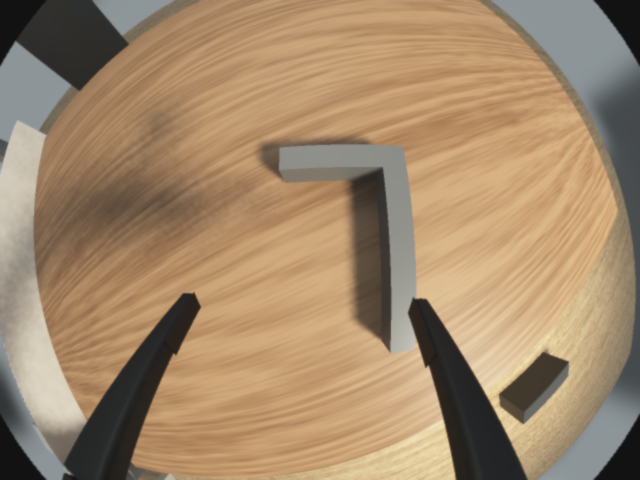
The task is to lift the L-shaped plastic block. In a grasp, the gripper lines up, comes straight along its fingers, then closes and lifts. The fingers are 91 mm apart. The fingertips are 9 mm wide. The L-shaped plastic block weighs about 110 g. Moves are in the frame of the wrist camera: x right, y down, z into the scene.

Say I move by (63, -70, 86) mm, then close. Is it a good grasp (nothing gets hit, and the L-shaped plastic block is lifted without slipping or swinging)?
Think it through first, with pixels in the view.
Open fingertips: (331, 184) and (437, 189)
Their height above the table: 13 mm
Way in: clear.
The fingers overlap it by 23 mm from their tips.
Width at the pads: 19 mm
Once gripped, the pads press on it head-on.
Weight: about 110 g
Center of mass: (374, 218)
The pads can hold that.
Answer: Yes.

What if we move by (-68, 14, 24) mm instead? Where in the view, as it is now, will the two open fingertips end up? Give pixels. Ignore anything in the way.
(135, 300) and (259, 318)

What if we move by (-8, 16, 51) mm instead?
(228, 303) and (366, 308)
